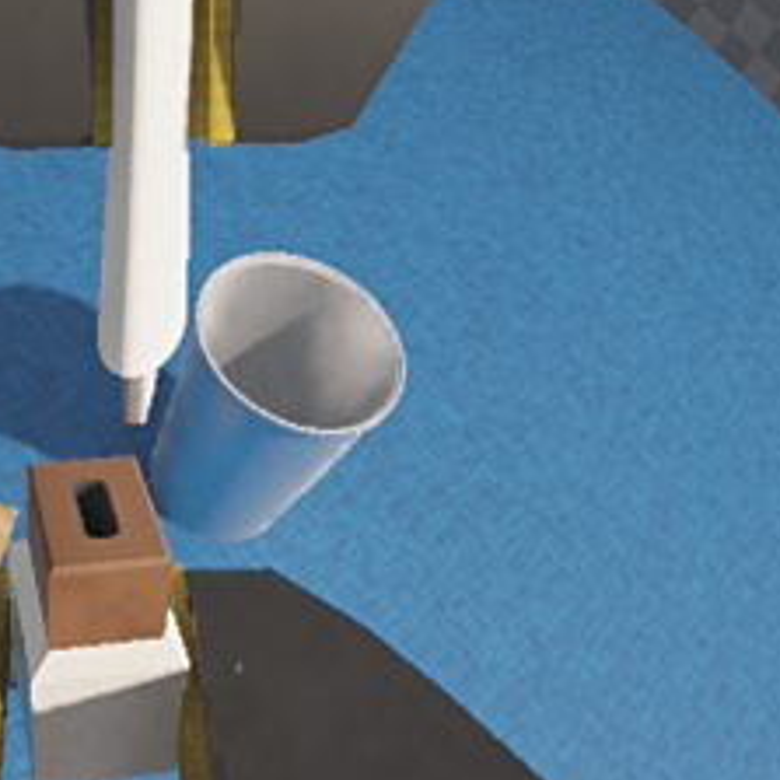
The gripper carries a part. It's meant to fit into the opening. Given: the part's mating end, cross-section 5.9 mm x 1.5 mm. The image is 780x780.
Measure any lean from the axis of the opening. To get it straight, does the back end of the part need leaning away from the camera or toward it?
Away from the camera
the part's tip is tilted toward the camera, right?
no
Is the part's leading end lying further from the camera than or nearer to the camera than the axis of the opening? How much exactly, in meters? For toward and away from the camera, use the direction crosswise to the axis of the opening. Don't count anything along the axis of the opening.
0.0033 m further
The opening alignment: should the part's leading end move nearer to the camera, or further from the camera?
Nearer
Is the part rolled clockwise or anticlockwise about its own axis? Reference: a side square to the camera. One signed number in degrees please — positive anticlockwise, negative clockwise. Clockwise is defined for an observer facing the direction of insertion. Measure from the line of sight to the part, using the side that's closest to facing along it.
-7
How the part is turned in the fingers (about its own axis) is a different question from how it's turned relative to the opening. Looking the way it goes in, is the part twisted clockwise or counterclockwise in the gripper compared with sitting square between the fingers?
It's twisted clockwise in the gripper.
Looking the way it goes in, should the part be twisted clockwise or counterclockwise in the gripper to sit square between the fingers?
It should be twisted counterclockwise in the gripper.
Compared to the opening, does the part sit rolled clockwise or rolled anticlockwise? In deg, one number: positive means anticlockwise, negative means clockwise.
-21
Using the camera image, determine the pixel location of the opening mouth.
[95, 507]
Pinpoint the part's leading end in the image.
[139, 401]
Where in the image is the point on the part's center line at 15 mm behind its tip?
[146, 209]
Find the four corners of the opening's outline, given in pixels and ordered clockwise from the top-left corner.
[72, 482], [102, 479], [119, 534], [87, 538]
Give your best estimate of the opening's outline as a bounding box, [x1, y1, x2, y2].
[72, 479, 119, 538]
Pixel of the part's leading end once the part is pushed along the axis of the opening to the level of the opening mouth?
[135, 482]
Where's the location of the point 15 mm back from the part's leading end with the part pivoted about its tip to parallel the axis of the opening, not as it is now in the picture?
[148, 205]
